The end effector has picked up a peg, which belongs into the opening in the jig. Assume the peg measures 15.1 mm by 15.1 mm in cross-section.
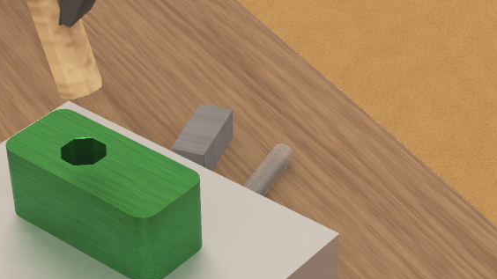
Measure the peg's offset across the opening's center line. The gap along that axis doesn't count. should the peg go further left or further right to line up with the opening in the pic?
further left

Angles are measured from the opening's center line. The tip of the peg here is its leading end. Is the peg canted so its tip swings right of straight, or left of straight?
Right

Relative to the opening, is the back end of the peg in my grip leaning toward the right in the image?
No

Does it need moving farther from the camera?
No.

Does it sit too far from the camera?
Yes.

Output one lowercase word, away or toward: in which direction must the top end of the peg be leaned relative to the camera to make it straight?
toward

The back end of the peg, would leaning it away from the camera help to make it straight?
No

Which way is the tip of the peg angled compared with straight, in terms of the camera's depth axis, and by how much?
Toward the camera, 11.2°
